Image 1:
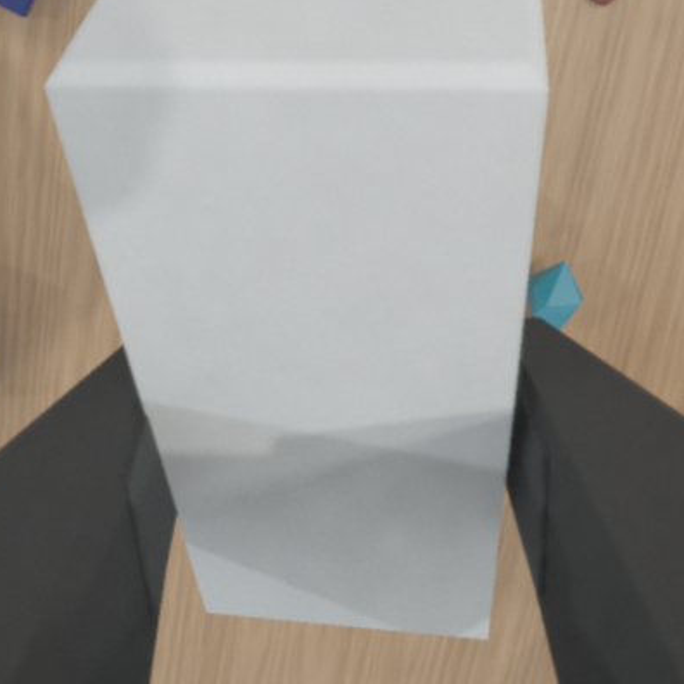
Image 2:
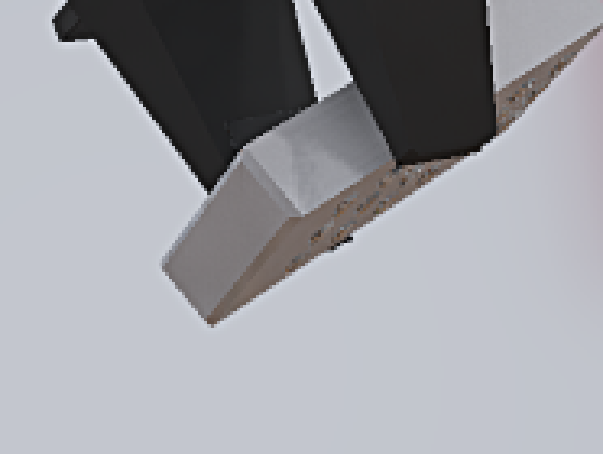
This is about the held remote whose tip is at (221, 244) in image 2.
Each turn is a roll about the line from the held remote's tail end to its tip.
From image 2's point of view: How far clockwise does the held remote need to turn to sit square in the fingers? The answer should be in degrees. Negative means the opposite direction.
9

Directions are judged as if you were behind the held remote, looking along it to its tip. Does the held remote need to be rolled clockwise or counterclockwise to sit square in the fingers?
Counterclockwise

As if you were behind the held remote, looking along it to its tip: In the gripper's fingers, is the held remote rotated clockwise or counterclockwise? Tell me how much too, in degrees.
9 deg clockwise
